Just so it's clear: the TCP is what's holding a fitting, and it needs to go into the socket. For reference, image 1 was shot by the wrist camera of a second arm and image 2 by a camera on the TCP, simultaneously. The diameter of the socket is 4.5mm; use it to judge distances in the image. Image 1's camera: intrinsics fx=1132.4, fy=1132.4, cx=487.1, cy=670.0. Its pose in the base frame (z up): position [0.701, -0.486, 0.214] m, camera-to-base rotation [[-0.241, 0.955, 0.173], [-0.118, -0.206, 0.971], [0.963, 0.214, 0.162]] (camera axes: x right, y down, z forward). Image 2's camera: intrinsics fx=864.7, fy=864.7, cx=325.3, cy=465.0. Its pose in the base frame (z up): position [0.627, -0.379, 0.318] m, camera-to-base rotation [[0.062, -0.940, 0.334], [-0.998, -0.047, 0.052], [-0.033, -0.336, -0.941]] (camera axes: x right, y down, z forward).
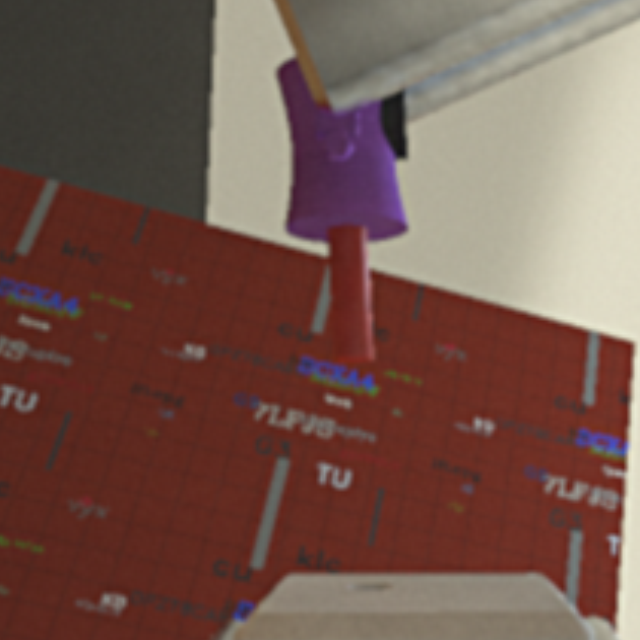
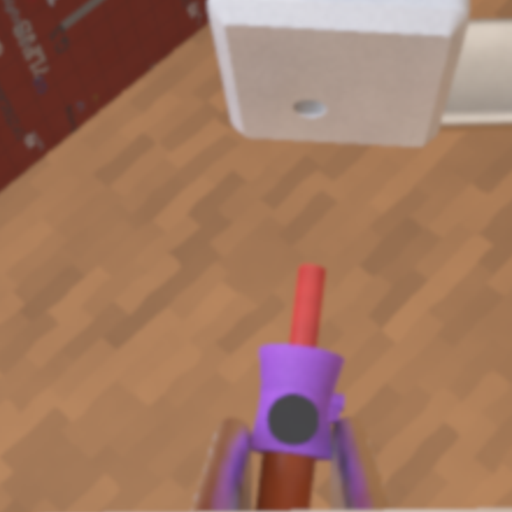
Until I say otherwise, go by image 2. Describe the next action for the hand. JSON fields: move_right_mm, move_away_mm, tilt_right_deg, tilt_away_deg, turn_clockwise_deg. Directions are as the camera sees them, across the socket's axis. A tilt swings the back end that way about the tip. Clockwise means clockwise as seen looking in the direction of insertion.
{"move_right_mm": -1.7, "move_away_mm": -1.2, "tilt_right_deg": 4, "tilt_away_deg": -2, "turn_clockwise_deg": 0}

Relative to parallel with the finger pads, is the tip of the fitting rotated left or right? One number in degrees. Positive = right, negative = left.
8
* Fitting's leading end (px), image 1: (353, 360)
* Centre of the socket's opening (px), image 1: (370, 586)
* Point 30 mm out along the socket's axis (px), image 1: (364, 286)
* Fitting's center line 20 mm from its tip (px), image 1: (342, 147)
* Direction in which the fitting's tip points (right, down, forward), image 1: [0.03, 0.99, 0.14]
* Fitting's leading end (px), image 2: (312, 268)
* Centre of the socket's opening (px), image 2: (309, 108)
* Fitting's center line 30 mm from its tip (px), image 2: (286, 479)
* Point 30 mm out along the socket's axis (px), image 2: (297, 315)
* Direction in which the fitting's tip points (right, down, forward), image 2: [0.12, -0.99, 0.07]
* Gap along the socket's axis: 22.8 mm
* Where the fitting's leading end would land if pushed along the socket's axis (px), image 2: (321, 113)
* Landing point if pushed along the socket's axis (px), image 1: (358, 588)

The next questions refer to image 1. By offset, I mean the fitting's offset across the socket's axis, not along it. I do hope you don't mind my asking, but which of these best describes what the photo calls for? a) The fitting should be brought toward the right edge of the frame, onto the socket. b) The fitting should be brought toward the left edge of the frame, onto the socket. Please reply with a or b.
a

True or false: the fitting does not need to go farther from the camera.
False

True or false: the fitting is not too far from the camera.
True
